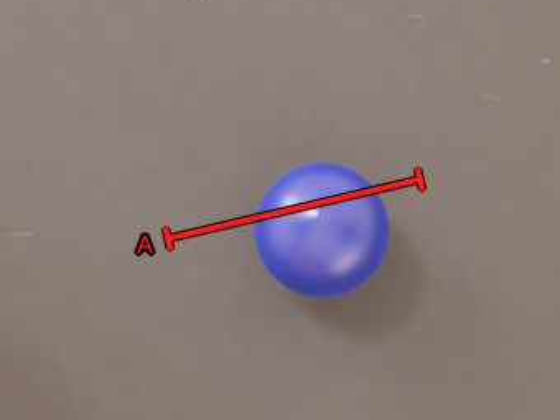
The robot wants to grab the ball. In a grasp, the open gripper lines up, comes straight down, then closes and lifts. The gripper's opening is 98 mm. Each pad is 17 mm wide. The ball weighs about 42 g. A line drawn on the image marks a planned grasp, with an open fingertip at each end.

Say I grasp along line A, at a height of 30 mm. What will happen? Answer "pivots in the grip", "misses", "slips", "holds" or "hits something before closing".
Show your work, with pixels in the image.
Open fingertips: [167, 238] and [419, 179]
Way in: clear.
The fingers overlap it by 22 mm from their tips.
Width at the pads: 49 mm
Once gripped, the pads press on it about 10° from head-on.
Weight: about 42 g
Center of mass: [321, 230], 10 mm horizontally from the middle of where it's gripped
The pads can hold that.
Answer: holds
